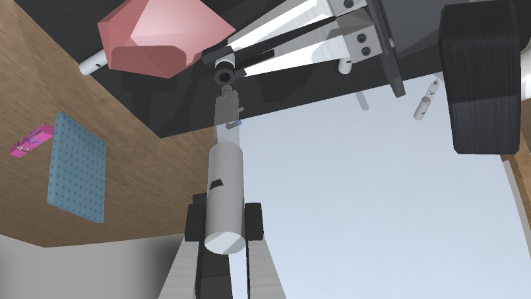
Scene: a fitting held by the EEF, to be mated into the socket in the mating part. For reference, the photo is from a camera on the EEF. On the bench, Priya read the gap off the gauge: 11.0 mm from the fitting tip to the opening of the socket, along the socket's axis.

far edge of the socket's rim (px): (224, 82)
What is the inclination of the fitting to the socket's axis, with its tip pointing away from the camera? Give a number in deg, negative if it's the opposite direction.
-1
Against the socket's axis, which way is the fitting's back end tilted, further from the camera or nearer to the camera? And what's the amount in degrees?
1° further
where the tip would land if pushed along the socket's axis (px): (227, 77)
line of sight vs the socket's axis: 30°
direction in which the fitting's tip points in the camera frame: [-0.02, -0.59, 0.80]
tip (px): (227, 88)
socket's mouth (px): (224, 77)
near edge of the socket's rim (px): (224, 72)
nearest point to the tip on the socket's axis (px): (224, 89)
